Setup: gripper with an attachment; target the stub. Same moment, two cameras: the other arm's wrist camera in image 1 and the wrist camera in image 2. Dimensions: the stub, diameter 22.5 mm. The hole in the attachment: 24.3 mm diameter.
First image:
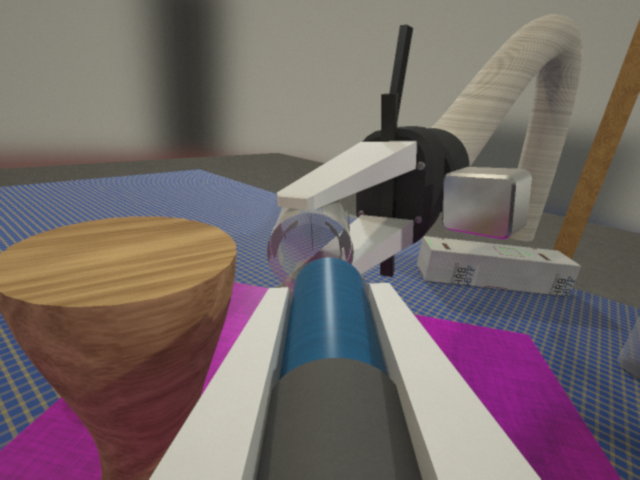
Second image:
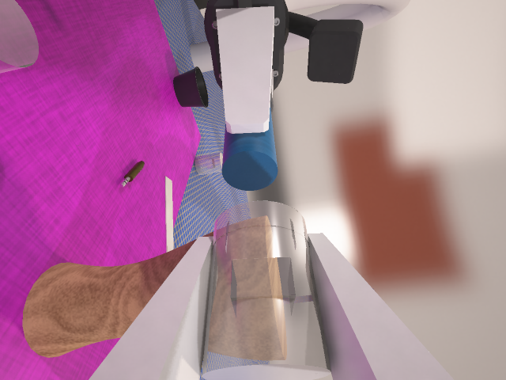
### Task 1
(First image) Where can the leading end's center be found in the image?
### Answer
(310, 254)
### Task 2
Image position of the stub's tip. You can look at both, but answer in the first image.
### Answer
(329, 290)
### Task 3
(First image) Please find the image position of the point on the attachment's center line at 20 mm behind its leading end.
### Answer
(311, 236)
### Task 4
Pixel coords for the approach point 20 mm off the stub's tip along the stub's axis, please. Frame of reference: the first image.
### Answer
(327, 264)
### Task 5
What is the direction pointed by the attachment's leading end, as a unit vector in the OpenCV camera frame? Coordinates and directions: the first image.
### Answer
[0.00, 0.35, -0.94]
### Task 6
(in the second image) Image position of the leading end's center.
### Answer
(259, 228)
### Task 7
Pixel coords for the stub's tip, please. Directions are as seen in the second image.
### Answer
(249, 172)
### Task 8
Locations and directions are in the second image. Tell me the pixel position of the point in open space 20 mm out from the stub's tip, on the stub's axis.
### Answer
(250, 212)
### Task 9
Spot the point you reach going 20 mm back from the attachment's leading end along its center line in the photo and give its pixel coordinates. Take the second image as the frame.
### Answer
(262, 282)
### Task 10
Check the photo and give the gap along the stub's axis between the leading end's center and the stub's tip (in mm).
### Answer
22.9
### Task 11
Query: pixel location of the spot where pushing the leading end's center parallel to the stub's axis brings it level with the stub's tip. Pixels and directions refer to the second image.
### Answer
(257, 183)
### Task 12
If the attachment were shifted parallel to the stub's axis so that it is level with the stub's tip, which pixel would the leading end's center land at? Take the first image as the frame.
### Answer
(308, 282)
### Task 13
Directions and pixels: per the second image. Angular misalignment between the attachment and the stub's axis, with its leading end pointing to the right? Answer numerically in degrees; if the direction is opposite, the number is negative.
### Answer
0
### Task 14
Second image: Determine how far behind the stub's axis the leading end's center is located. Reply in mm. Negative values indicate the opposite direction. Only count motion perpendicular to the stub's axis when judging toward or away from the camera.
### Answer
6.4
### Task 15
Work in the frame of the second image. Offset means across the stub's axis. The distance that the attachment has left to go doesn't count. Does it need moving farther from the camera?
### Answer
No.
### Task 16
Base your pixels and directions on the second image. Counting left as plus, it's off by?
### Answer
-3.1 mm
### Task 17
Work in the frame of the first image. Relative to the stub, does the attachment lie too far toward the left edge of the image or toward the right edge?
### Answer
It lies too far toward the left edge.
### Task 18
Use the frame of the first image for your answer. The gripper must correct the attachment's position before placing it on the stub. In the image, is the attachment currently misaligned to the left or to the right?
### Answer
To the left
